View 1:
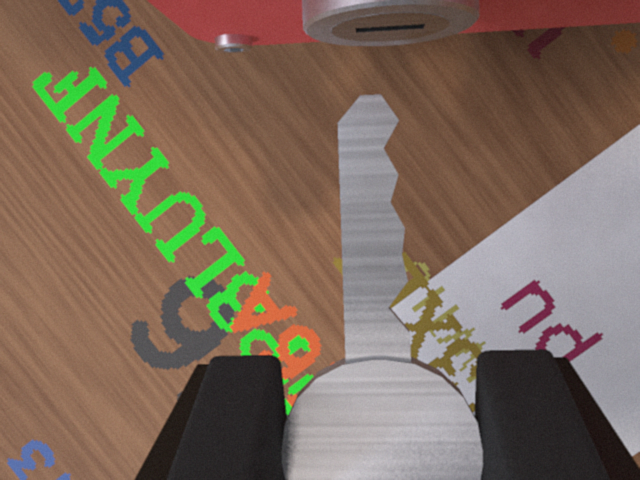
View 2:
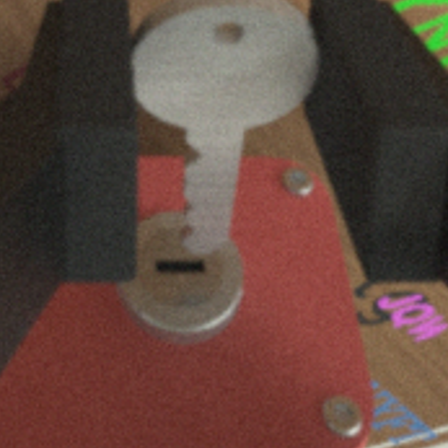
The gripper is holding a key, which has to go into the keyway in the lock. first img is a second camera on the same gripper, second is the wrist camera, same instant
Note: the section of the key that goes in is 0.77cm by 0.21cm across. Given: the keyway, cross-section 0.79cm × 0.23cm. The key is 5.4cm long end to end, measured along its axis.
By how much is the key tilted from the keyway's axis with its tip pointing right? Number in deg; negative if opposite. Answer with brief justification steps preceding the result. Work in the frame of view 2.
Tip at (199, 247)
50 mm back along its center line: (227, 22)
If it were straight, that would be at (225, 23)
The difference has a component of 2.1 px right
At about 8.17 px/mm, that's 2.1 / 8.17 = 0.3 mm
Its back end leans asin(0.3 / 50) = 0° that way
Answer: 0
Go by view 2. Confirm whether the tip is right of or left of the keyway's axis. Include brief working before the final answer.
Tip at (199, 247), keyway at (180, 266)
Gap along the axis ≈ 7.9 mm
Pushed straight in, it lands at (196, 275)
Its miss has a component of 17.3 px right
Scale that way ≈ 6.36 px/mm
Offset = 17.3 / 6.36 = 2.7 mm
Answer: right
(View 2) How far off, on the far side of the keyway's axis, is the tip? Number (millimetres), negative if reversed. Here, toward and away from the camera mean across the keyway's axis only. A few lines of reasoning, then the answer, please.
View 2: tip at (199, 247), keyway at (180, 266)
View 1: tip at (370, 96), keyway at (389, 28)
Let g be the gap along the axis, d the offset away from view 2's camera, and s the offset to the right in view 2
s ≈ 2.7 mm
In view 2 it looks 3.1 mm out along the axis: 0.5 g + 0.87 d - 0.01 s = 3.1
In view 1 it looks 7.3 mm out along the axis: 0.97 g + 0.22 d - 0.05 s = 7.3
Solving: g = 7.9 mm, d = -0.9 mm
Answer: -0.9
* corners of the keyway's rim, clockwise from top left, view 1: (355, 27), (425, 23), (423, 28), (356, 32)
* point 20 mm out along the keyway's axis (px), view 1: (395, 200)
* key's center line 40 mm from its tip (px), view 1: (380, 432)
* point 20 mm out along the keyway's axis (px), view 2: (187, 193)
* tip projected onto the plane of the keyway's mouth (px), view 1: (368, 26)
